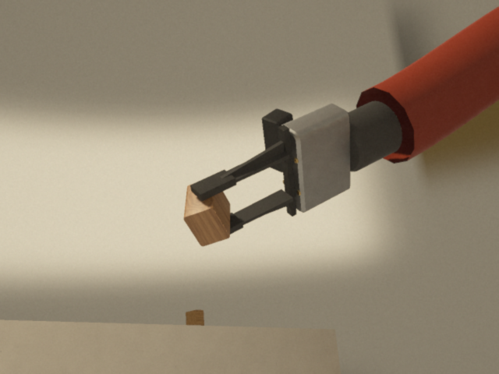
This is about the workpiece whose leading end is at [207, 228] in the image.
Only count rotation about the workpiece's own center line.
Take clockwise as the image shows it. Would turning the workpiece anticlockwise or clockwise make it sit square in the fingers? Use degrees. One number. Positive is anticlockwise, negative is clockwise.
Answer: -16
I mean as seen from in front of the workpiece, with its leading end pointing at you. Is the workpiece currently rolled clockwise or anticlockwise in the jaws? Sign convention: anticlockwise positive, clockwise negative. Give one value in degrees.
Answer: 16
